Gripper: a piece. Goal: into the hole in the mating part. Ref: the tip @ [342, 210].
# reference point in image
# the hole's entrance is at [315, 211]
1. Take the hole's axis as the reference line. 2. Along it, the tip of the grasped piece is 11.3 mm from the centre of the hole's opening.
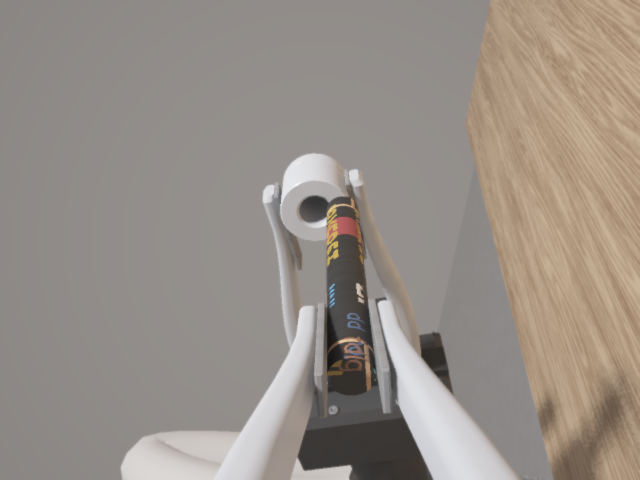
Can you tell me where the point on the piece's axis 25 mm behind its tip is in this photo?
[344, 245]
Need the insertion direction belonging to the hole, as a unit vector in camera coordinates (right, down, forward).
[-0.01, -0.50, 0.86]
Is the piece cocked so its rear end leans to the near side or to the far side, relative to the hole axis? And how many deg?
1.3° to the near side
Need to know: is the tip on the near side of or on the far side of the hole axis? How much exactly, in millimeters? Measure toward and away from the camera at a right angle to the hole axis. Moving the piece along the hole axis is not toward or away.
5.8 mm to the near side
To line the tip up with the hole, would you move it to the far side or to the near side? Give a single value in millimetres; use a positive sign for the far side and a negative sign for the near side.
+5.8
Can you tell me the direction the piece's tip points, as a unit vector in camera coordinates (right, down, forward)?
[0.01, -0.48, 0.87]
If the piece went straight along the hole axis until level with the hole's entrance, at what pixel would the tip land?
[341, 196]
